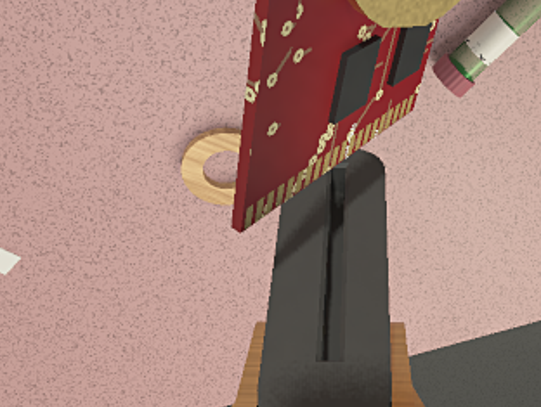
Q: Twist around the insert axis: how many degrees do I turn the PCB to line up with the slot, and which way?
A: 34.7°, counterclockwise
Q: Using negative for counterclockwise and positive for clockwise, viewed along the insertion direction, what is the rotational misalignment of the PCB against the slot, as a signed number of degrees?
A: +34.7°
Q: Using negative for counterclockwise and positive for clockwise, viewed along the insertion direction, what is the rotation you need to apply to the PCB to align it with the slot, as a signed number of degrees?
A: -34.7°
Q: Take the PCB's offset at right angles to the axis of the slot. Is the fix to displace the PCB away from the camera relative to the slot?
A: No
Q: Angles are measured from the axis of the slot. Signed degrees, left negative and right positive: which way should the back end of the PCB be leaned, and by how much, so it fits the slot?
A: -10.5°
